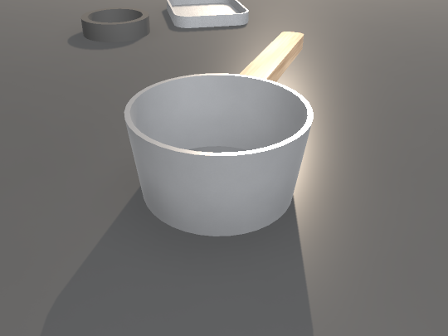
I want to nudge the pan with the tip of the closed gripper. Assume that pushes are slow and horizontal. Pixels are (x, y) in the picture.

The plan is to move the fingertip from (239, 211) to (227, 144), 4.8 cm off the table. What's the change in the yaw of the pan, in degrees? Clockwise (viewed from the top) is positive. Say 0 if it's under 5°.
0
